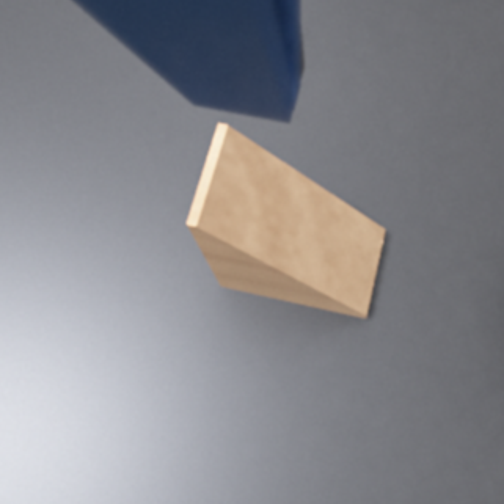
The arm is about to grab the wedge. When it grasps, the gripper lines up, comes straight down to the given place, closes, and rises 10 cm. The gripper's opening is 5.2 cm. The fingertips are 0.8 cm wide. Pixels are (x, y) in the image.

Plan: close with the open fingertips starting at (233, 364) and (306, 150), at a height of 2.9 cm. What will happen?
It's held firmly, and lifts cleanly.
